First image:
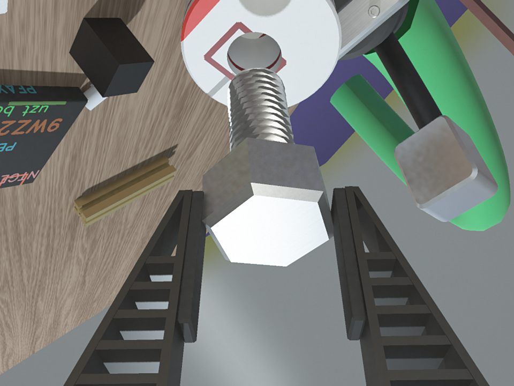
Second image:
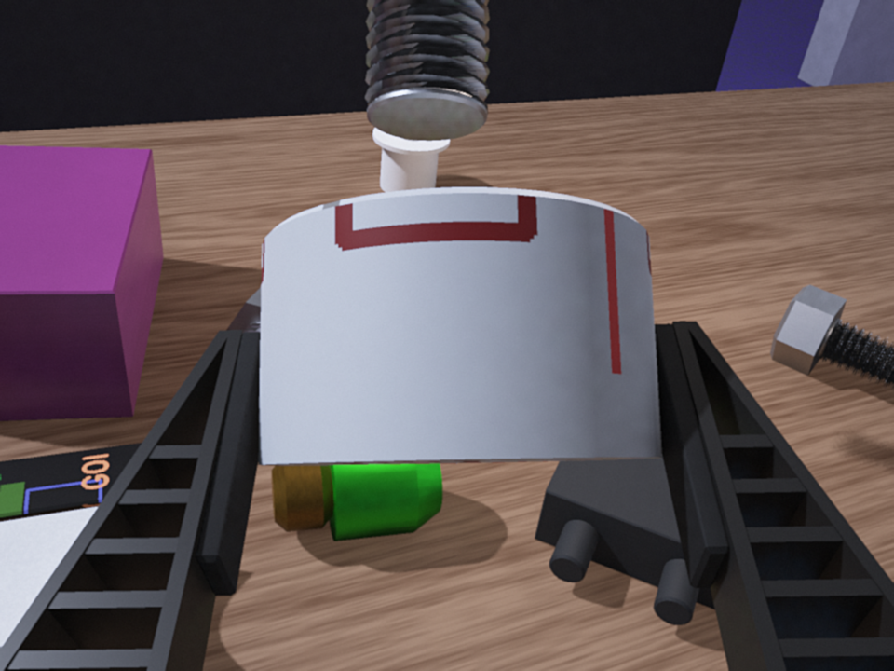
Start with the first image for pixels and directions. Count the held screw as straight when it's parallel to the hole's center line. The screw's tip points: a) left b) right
a
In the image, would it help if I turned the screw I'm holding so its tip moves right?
Yes
